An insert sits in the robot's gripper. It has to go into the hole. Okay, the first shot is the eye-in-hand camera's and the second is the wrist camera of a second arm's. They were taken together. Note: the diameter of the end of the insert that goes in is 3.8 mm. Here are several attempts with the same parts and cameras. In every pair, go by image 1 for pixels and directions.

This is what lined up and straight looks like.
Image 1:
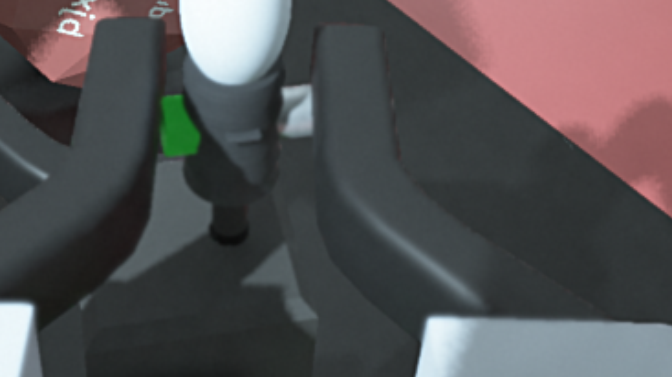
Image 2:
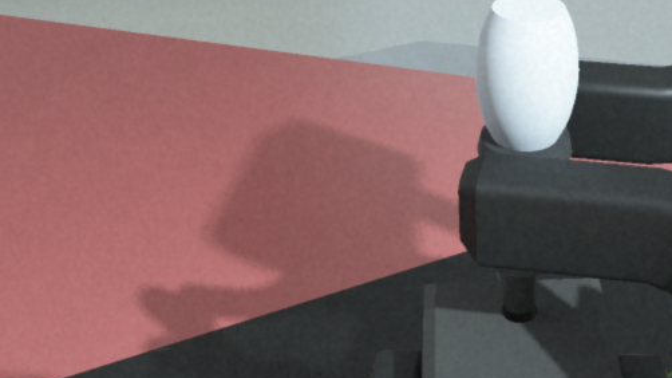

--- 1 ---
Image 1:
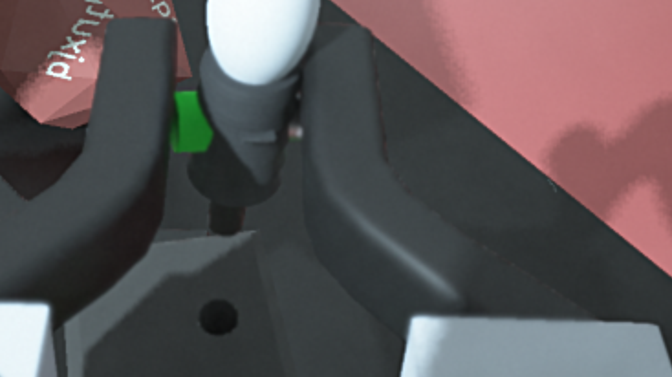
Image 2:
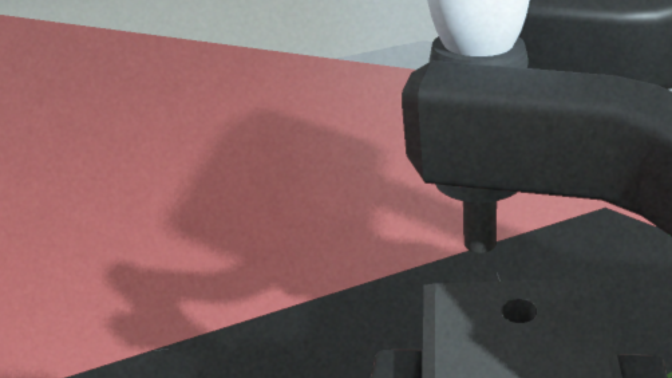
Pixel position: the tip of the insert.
(225, 223)
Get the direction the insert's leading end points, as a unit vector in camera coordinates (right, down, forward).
[-0.13, 0.82, 0.57]

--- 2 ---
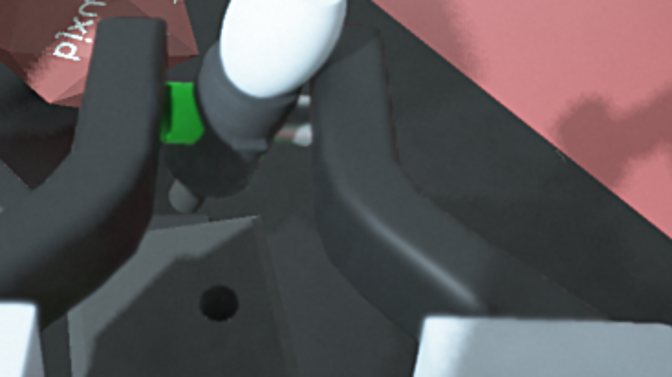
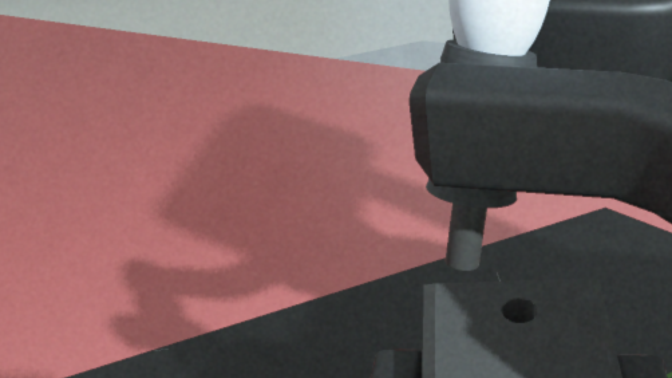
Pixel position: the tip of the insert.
(185, 198)
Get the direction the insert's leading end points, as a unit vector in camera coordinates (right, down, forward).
[-0.33, 0.69, 0.64]

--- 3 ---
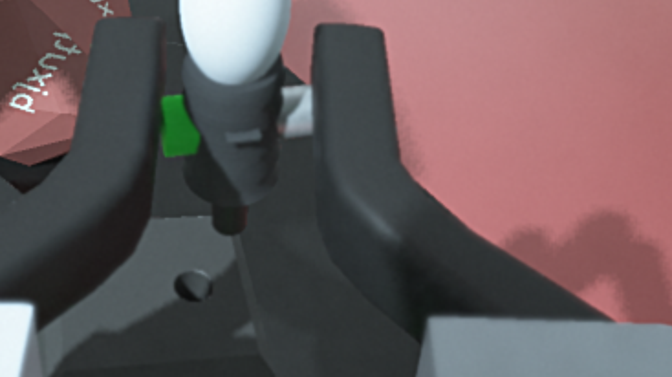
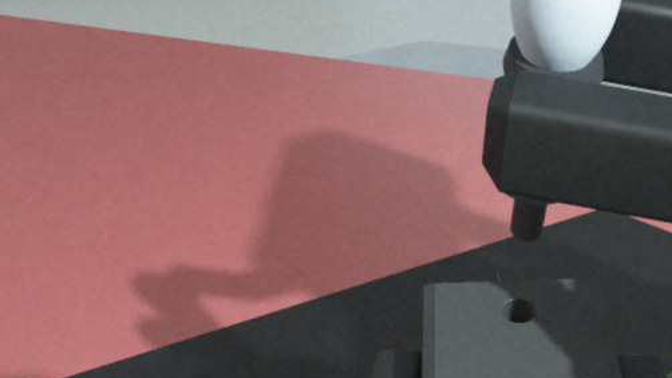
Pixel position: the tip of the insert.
(229, 222)
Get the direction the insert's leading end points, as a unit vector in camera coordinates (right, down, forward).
[-0.03, 0.81, 0.58]

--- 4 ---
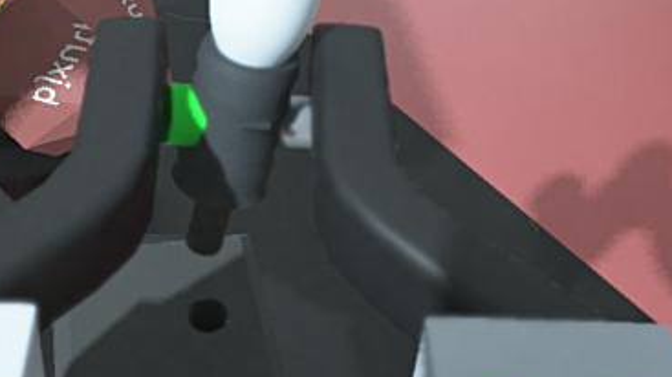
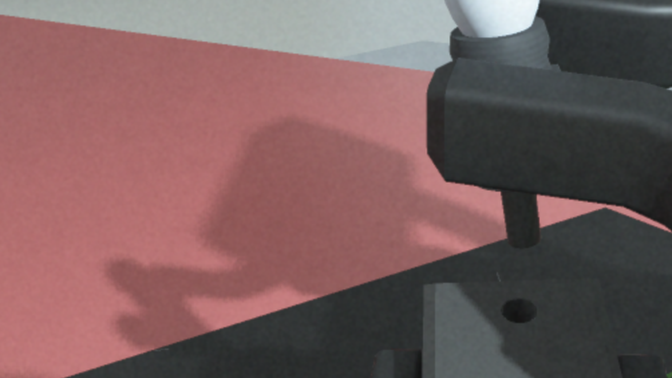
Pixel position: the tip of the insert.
(203, 244)
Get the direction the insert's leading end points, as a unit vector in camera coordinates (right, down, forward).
[-0.21, 0.90, 0.38]
